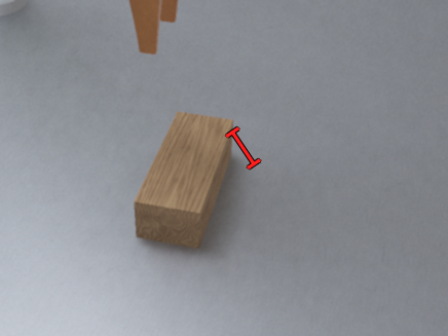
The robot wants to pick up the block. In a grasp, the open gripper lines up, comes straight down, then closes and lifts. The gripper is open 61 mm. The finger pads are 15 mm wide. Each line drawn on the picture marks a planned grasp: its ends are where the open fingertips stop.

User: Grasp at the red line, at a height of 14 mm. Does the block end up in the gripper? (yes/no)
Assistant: no
